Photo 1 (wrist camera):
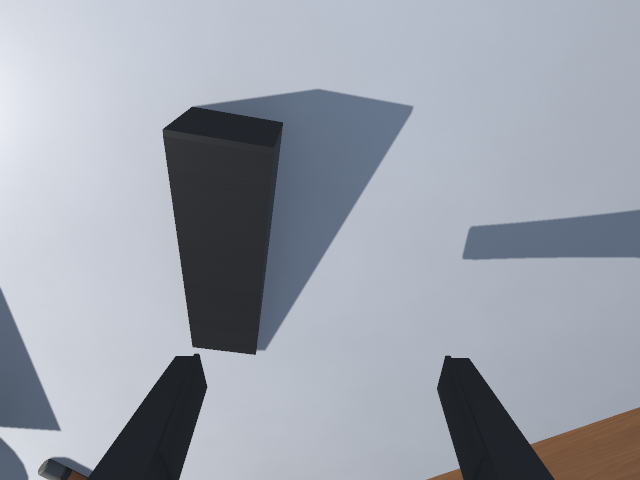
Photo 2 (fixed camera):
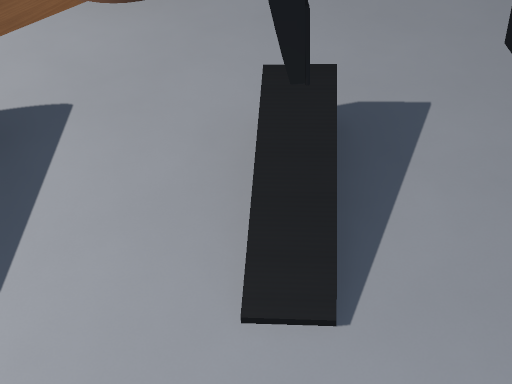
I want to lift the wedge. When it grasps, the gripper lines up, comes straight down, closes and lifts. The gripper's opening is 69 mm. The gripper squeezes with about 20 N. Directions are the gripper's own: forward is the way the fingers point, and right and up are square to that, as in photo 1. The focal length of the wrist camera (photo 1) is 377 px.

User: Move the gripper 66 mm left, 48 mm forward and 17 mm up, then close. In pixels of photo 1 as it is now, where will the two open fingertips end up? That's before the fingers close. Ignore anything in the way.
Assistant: (57, 234) and (239, 235)

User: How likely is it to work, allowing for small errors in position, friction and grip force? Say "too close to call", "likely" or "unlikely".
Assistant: unlikely
